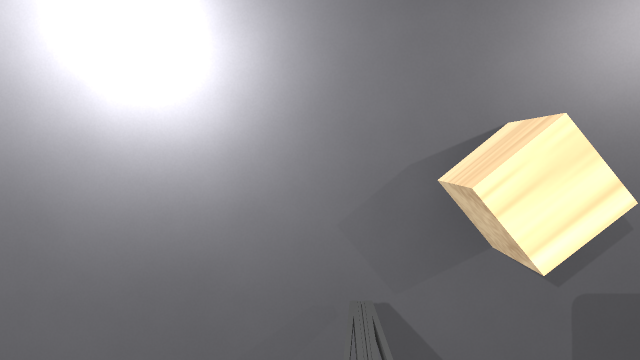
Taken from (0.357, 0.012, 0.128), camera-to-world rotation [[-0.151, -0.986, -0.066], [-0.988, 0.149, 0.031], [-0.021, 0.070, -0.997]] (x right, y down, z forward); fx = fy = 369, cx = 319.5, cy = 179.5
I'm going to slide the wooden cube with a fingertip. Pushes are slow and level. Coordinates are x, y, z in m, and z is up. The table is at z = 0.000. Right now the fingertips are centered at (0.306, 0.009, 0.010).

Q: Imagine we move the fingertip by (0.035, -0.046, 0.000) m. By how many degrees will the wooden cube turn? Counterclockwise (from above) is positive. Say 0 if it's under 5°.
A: -19

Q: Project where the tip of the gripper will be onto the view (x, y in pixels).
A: (489, 179)
